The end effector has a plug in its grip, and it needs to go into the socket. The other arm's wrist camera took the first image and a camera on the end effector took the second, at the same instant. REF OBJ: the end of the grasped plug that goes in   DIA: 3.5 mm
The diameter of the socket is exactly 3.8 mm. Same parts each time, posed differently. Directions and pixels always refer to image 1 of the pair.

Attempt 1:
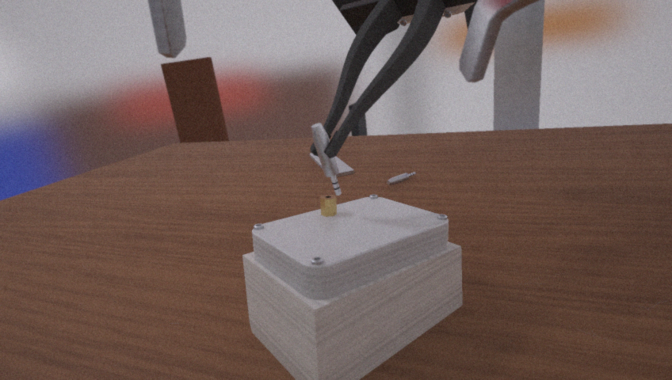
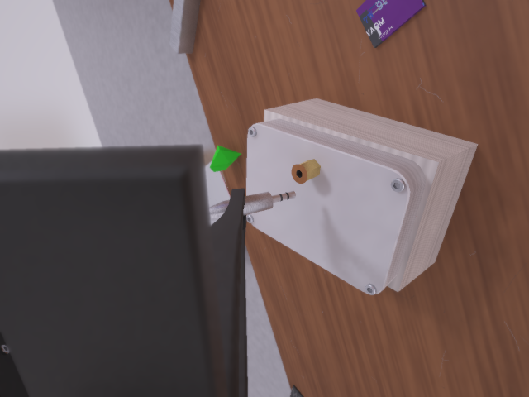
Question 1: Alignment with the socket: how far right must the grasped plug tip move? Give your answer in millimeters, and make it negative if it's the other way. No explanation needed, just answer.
-6

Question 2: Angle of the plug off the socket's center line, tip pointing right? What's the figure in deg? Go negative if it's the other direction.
14

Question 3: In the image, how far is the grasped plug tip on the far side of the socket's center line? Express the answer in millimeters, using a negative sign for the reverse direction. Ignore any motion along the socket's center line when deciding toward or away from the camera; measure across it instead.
-7

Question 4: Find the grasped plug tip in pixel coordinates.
(338, 194)

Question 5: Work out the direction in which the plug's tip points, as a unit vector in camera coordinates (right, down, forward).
[0.28, 0.85, 0.45]

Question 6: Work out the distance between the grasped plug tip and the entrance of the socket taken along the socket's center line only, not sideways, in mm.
3 mm

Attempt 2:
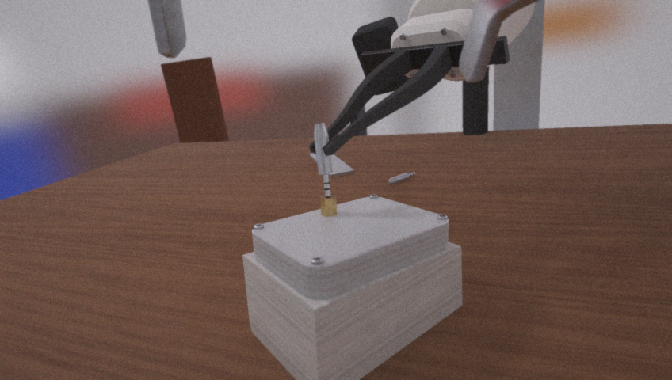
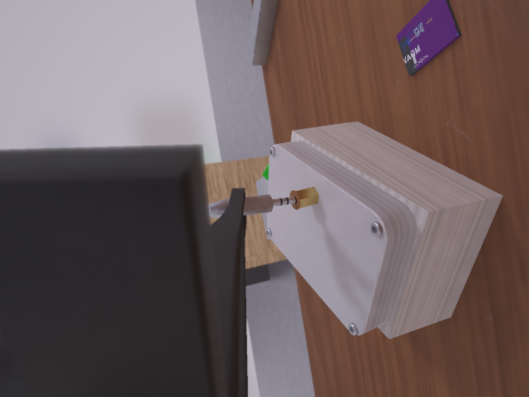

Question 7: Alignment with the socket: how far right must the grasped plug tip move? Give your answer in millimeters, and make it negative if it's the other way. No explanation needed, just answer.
0

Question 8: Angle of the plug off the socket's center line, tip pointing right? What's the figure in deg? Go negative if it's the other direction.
4

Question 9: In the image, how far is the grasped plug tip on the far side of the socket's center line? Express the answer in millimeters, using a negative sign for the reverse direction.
0

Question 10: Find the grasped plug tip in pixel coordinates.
(328, 196)

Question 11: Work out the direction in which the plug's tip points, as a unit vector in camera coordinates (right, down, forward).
[0.11, 0.98, 0.18]

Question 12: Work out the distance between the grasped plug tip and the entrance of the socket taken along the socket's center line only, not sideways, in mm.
0 mm

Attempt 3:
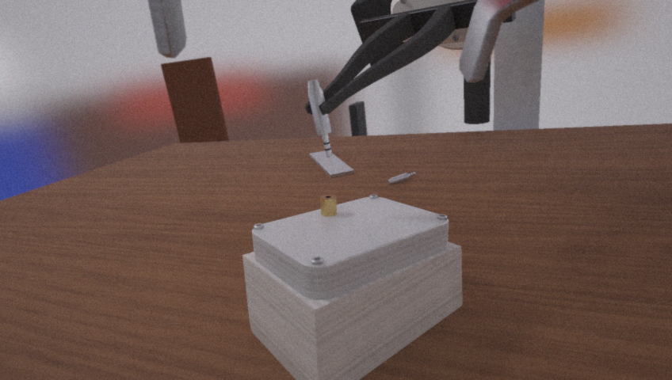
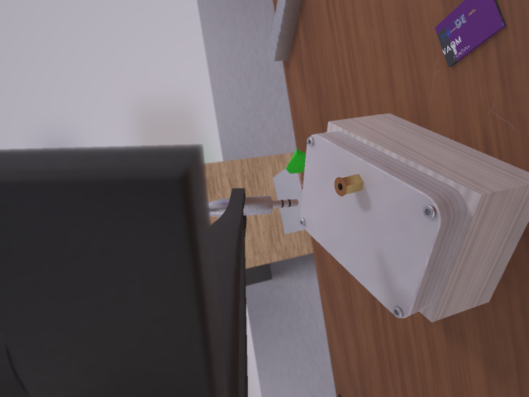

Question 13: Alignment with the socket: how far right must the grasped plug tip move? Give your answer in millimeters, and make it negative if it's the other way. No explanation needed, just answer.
-2

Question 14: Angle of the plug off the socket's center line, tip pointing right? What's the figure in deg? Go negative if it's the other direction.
10

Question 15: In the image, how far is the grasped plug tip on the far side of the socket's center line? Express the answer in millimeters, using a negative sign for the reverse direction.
-3

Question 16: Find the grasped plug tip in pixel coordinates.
(329, 156)

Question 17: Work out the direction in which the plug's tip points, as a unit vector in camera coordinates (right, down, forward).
[0.21, 0.93, 0.29]

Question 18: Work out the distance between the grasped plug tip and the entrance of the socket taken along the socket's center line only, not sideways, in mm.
25 mm
